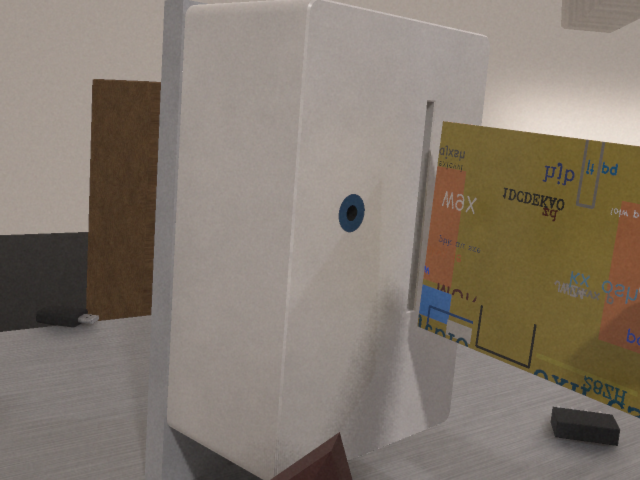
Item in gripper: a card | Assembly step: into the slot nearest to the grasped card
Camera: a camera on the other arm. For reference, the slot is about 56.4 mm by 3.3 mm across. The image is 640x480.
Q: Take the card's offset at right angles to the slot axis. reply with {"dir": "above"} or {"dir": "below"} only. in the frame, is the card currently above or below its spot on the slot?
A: {"dir": "below"}
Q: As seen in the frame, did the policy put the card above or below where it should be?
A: Below
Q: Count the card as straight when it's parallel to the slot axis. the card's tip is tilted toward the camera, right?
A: no
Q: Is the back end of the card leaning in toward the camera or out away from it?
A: toward
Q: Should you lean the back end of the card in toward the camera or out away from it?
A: away
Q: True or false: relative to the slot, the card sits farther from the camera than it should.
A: False
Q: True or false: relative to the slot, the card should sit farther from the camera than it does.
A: True
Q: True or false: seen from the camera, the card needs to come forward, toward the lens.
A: False
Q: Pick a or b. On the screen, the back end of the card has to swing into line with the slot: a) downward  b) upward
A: b
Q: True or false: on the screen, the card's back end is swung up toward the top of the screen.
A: False
